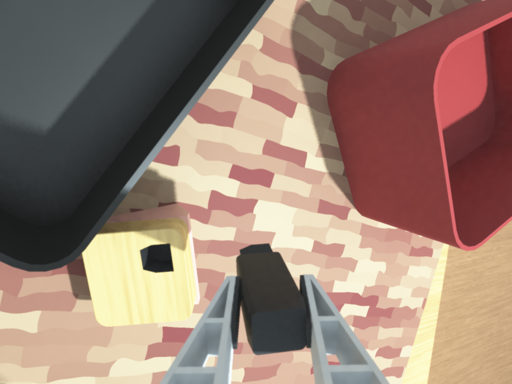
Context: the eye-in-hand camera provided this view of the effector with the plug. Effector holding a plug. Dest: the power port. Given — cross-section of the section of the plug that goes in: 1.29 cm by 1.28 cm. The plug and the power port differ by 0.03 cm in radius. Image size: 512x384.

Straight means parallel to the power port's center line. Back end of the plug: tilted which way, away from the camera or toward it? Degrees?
Toward the camera, 2.2°
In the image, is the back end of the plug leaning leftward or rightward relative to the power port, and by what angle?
Rightward, 6.3°
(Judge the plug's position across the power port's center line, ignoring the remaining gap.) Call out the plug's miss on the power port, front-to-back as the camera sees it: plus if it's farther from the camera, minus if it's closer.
-12 mm
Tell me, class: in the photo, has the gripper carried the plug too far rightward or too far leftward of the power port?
It has carried it too far rightward.
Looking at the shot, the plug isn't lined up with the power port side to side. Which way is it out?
Right
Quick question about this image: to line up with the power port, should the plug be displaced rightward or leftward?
It should be displaced leftward.
